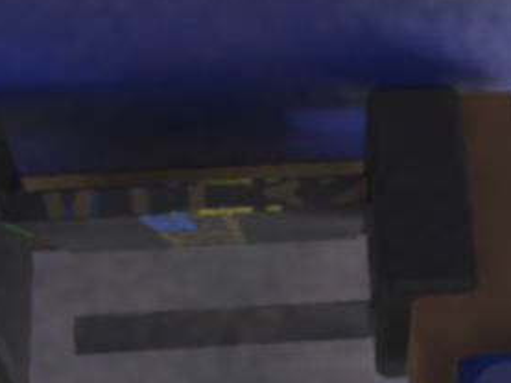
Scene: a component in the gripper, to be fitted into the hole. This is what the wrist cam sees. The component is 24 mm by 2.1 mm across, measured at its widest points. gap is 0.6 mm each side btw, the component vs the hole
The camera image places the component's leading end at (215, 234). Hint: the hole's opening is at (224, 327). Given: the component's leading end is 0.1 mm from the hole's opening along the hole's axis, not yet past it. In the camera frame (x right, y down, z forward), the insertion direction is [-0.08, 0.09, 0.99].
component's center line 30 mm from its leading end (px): (189, 201)
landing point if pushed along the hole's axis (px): (215, 234)
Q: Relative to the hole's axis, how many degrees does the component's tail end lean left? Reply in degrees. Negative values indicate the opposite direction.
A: 0
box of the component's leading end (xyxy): [72, 214, 356, 254]
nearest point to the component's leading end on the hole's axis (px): (224, 326)
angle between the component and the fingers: 68 degrees
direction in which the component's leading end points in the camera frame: [-0.08, 0.09, 0.99]
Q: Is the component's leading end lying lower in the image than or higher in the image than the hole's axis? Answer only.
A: higher
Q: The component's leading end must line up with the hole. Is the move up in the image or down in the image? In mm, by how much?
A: down, 7.9 mm
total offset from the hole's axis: 7.9 mm
